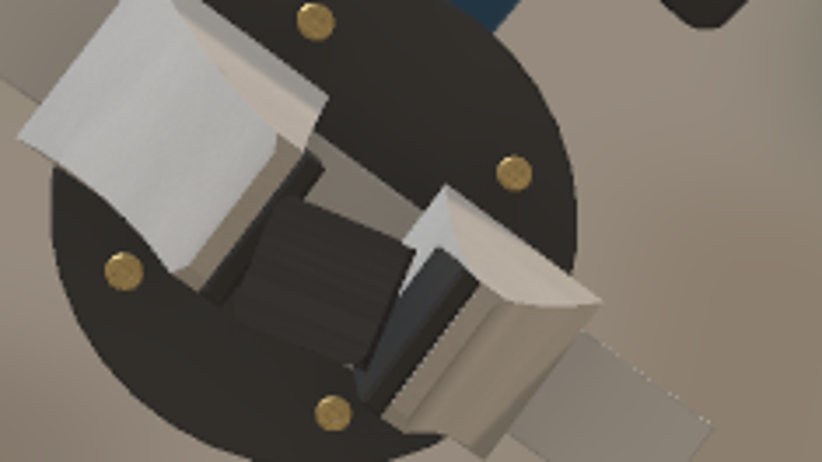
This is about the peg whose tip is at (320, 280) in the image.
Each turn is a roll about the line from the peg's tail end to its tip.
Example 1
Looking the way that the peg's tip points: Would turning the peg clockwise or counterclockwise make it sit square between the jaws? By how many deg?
14° counterclockwise

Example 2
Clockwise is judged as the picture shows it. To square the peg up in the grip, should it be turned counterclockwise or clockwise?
clockwise
